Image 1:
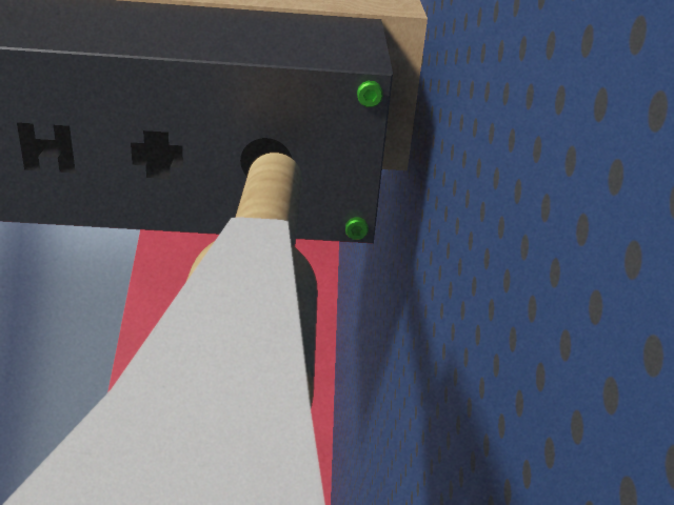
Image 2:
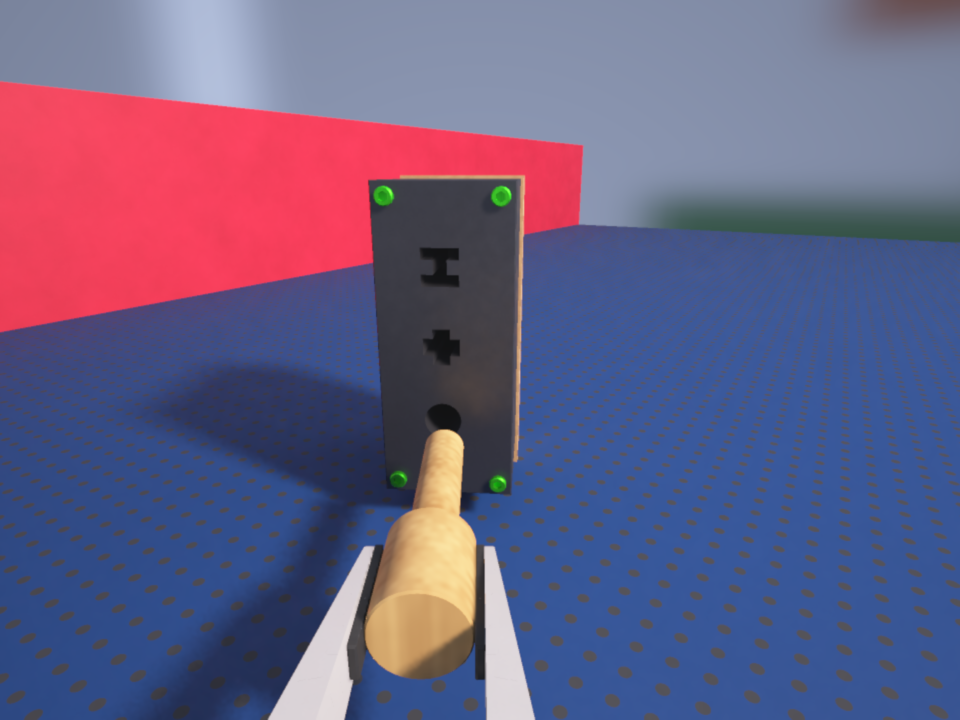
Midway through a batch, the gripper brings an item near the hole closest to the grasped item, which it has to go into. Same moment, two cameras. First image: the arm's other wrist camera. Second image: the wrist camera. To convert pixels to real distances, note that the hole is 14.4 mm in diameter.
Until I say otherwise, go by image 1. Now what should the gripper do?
Swing the item's tail end 5 degrees further from the camera, pivoting on its tip. Shift the item 3.1 mm to the left and 3.2 mm further from the camera. Then guide it straight in.
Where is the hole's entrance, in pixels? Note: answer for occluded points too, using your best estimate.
(266,162)
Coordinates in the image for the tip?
(275,178)
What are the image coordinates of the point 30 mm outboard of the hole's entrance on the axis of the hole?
(256,214)
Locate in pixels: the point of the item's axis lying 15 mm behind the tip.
(270,201)
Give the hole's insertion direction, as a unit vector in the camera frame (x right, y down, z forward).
[0.00, -0.53, 0.85]
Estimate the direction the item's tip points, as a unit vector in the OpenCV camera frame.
[0.00, -0.45, 0.89]
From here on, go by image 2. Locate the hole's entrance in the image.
(443,420)
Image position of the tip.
(444,447)
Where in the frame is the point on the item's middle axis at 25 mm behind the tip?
(439,482)
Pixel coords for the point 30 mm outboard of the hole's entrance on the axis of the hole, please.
(429,457)
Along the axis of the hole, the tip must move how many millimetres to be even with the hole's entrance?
15.6 mm
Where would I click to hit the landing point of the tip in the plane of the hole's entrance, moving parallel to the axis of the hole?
(450,428)
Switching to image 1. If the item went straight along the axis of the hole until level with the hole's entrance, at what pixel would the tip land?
(279,153)
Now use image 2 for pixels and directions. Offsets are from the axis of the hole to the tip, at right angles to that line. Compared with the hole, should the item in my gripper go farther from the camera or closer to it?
It should go closer to the camera.
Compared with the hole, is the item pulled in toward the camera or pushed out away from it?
Pushed out
